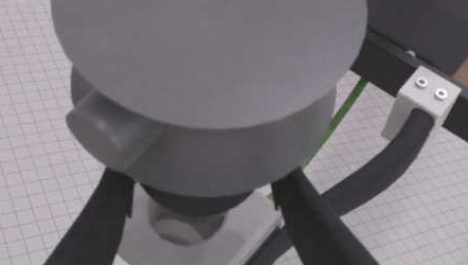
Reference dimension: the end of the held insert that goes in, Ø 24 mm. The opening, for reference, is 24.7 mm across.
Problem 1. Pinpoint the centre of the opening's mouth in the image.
[186, 206]

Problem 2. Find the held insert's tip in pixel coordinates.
[196, 187]

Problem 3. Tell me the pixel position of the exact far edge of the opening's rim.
[185, 171]

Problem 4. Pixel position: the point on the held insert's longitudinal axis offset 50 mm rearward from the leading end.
[203, 95]

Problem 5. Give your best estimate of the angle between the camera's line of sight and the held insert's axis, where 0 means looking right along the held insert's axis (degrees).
25°

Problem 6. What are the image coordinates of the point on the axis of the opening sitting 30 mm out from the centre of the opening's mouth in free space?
[183, 157]

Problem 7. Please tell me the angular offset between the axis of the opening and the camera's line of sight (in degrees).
26°

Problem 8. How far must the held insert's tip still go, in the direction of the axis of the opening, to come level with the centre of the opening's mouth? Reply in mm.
12 mm

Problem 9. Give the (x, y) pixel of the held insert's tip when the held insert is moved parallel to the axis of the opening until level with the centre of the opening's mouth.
[197, 206]

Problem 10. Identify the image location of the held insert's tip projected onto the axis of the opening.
[185, 187]

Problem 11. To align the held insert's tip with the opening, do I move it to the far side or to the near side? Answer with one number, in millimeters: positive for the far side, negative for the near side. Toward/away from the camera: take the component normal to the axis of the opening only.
0

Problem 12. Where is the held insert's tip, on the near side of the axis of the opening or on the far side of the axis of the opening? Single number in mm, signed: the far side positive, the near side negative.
0

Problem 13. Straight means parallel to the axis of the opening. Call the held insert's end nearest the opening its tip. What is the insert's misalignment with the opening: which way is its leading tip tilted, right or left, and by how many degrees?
Left, 2 degrees

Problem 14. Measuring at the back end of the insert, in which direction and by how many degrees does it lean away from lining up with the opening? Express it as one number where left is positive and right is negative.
-2°

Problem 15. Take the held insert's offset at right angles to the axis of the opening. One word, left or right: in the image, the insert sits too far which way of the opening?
right

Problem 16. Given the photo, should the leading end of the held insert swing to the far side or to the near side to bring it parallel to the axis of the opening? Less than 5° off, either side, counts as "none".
none

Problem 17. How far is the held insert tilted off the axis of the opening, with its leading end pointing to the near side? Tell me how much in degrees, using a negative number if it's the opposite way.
-3
